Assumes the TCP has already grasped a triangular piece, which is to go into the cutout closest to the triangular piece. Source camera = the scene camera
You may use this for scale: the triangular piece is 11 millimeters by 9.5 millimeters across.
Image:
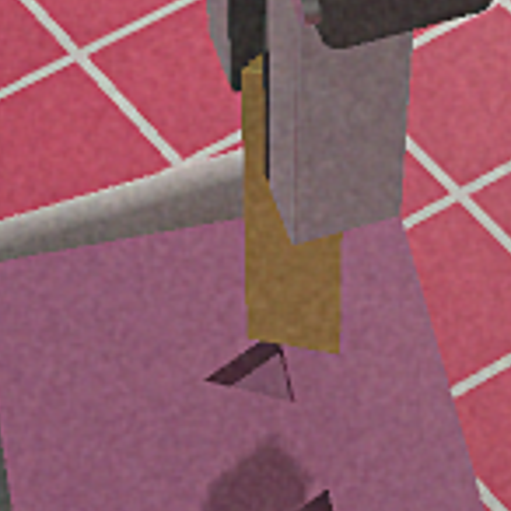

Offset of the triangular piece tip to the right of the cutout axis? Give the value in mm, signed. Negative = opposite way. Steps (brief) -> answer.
Lower end at [298, 324], cutout at [258, 370]
Gap along the axis ≈ 6.7 mm
Pushed straight in, it lands at [302, 362]
Its miss has a component of 44.2 px to the right
Scale that way ≈ 8.53 px/mm
Offset = 44.2 / 8.53 = 5.2 mm
Answer: 5.2
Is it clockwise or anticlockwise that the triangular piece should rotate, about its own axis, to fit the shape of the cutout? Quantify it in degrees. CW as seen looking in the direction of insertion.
clockwise, 7 degrees
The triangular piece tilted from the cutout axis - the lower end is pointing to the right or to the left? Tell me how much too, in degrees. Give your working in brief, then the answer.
Lower end at [298, 324]
10 mm back along its center line: [298, 277]
If it were straight, that would be at [293, 266]
The difference has a component of 4.1 px to the right
At about 8.77 px/mm, that's 4.1 / 8.77 = 0.5 mm
Its top leans asin(0.5 / 10) = 3° that way, so its lower end points to the left
Answer: left, 3 degrees
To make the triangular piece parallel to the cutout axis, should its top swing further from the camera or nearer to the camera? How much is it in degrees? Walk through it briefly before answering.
If it were straight, the triangular piece would be seen about 41° from end-on
It's seen about 32° from end-on
Its top leans 41 - 32 = 9° nearer to the camera, so its lower end points further from the camera
Answer: further, 9 degrees
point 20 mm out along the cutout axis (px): [246, 255]
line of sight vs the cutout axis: 40 degrees
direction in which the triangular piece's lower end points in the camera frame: [0.01, 0.63, 0.77]
